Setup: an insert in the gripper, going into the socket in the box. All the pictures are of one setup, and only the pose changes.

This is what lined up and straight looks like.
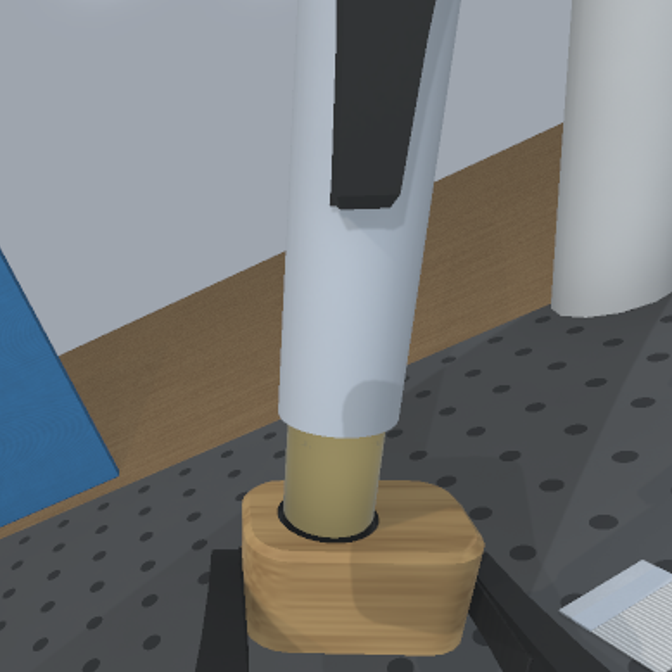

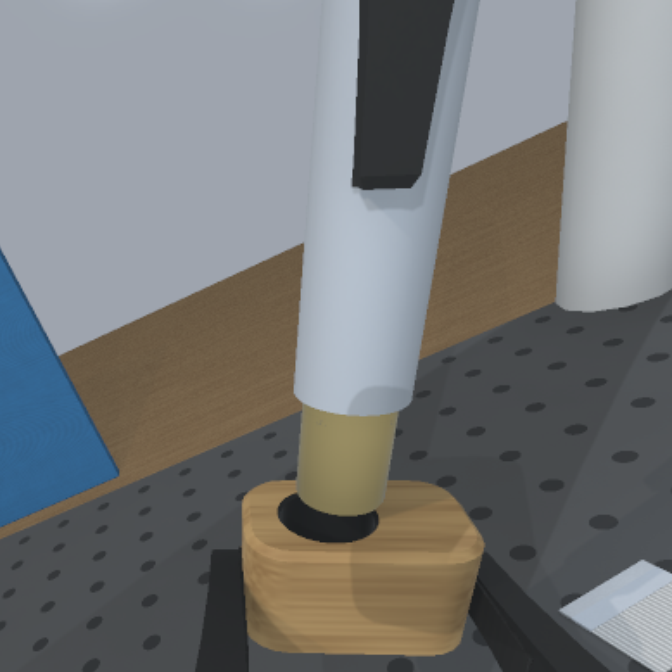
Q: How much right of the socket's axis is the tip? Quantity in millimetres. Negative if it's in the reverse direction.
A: 1.8

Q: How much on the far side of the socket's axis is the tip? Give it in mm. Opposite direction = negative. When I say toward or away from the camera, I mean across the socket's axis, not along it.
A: 4.8

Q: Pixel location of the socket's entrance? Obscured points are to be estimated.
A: (327, 514)

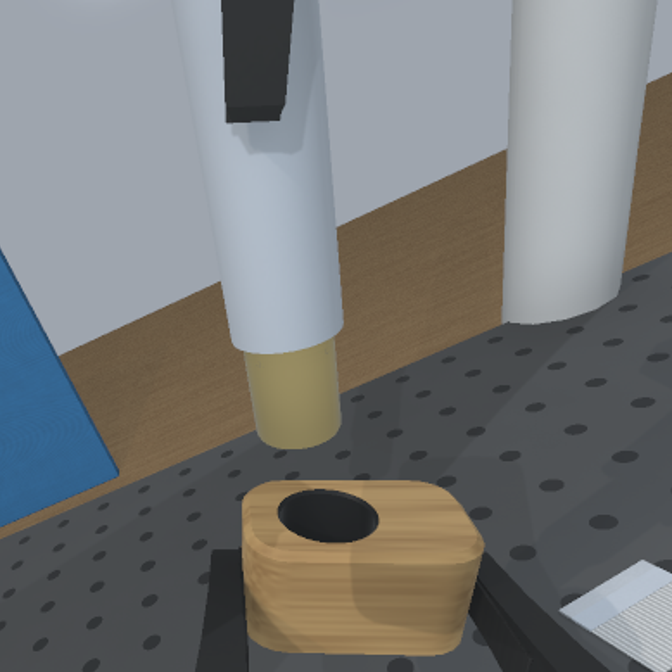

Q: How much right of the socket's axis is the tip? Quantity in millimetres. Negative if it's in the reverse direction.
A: -6.7

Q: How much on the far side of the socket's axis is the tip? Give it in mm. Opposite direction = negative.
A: 12.5

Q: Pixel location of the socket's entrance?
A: (327, 514)

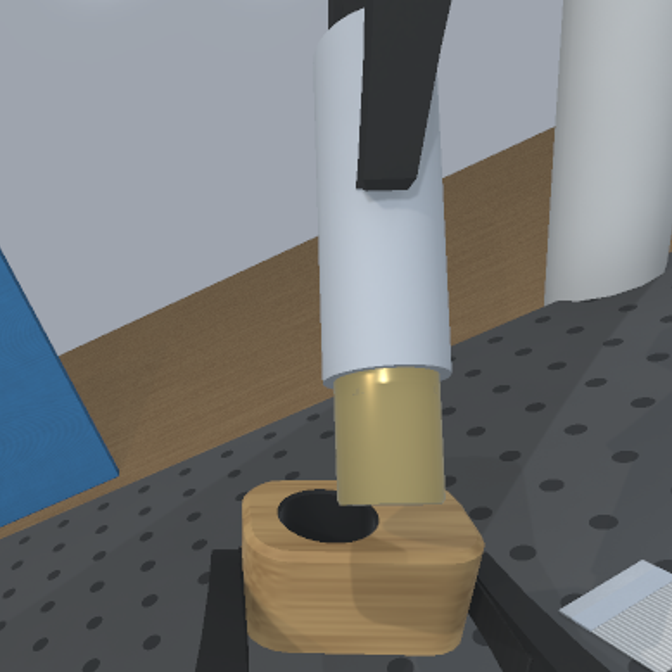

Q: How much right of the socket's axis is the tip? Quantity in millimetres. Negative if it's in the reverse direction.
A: 10.2

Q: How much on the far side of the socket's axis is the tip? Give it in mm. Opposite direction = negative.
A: -9.9

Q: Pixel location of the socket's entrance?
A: (327, 514)

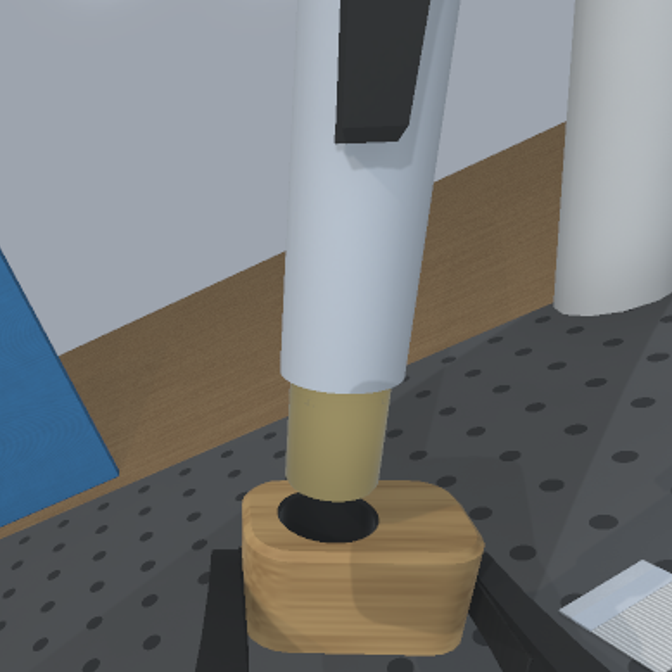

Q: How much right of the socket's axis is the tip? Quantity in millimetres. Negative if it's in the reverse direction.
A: 0.0

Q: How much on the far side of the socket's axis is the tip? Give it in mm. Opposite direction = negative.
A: 0.4

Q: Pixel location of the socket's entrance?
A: (327, 514)

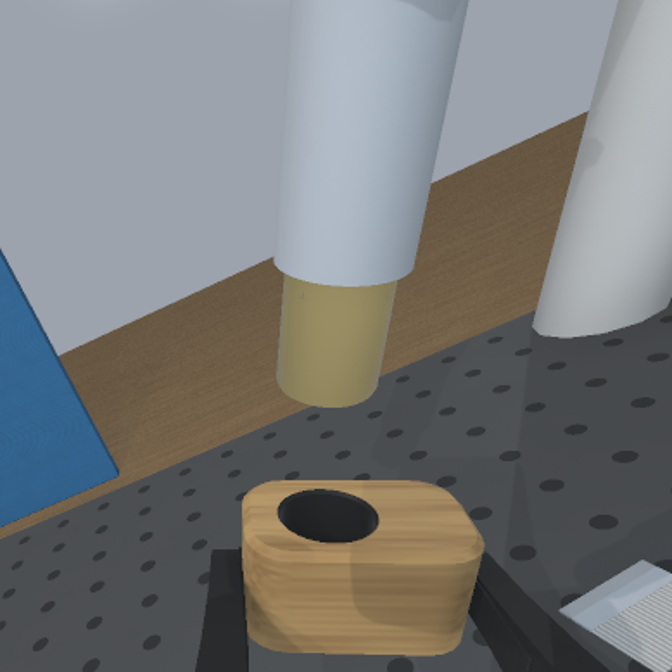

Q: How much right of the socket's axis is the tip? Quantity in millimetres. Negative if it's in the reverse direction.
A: -2.3

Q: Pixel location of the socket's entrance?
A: (327, 514)

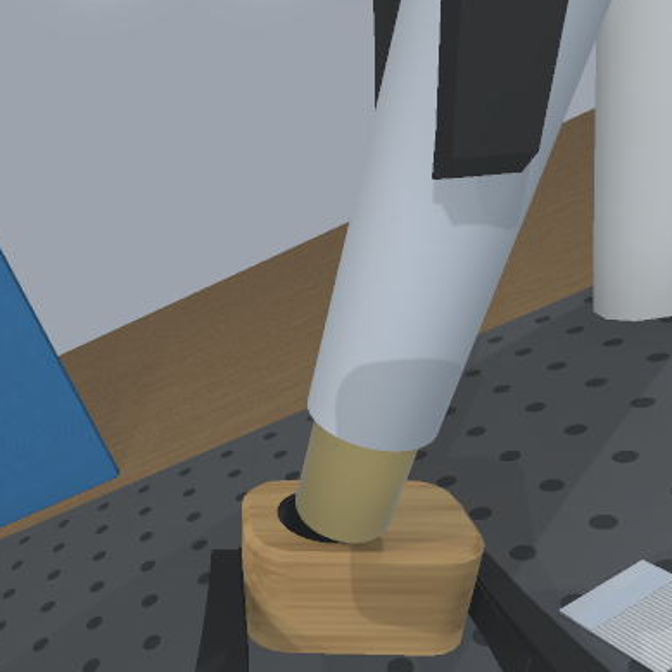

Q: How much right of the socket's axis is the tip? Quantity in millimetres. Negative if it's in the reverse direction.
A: 2.4

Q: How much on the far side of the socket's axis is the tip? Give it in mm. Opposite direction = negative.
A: -5.2

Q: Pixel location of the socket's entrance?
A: (327, 514)

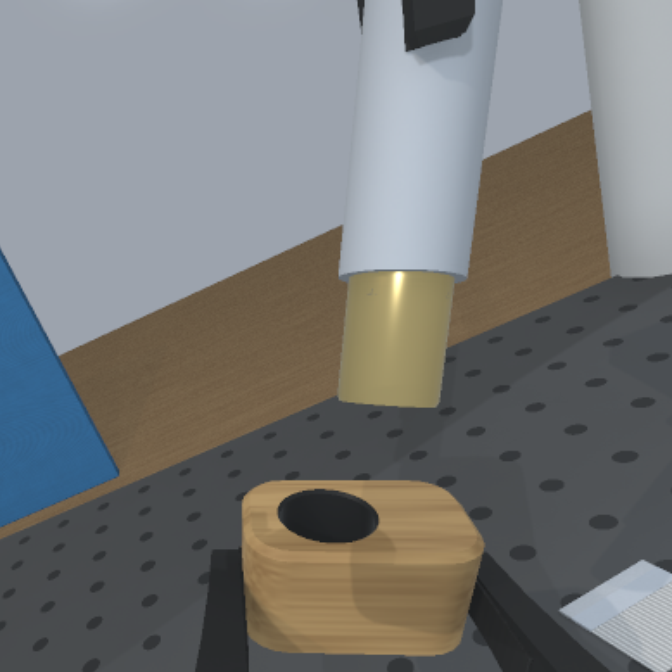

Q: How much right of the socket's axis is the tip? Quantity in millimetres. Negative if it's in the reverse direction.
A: 7.9

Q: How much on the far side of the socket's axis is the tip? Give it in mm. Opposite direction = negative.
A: 3.0

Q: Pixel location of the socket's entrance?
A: (327, 514)
